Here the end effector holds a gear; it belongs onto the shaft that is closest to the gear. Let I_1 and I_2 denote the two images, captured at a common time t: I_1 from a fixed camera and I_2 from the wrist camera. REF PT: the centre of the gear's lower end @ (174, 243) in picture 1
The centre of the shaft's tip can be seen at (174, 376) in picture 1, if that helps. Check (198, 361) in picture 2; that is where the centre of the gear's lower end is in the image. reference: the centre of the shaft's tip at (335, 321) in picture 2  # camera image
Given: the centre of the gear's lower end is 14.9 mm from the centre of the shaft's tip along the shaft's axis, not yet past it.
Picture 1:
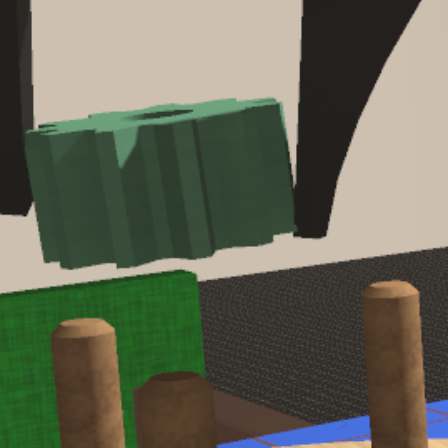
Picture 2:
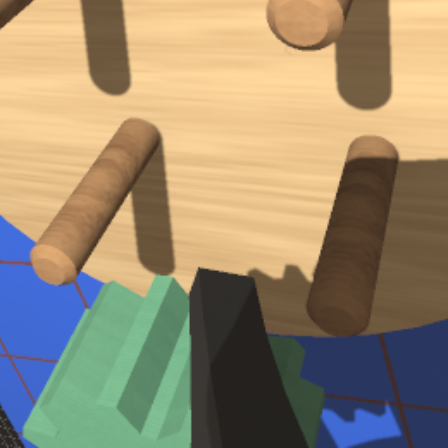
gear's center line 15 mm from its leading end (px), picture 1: (156, 131)
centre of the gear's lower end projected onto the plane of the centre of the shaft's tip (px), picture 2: (231, 278)

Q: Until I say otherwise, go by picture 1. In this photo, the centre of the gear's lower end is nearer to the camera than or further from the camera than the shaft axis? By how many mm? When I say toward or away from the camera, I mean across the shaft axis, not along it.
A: further, 15.9 mm

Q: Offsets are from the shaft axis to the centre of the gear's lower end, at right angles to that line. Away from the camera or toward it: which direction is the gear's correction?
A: Toward the camera.

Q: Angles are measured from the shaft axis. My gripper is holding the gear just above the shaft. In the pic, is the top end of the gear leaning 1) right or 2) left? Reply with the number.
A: 2
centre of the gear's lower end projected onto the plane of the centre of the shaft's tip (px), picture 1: (183, 352)

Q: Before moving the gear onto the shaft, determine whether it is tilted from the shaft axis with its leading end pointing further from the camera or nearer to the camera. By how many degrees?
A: further, 1°
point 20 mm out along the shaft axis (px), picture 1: (161, 220)
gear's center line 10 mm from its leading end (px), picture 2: (172, 433)

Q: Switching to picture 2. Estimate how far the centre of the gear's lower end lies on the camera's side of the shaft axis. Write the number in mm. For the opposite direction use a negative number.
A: +0.6
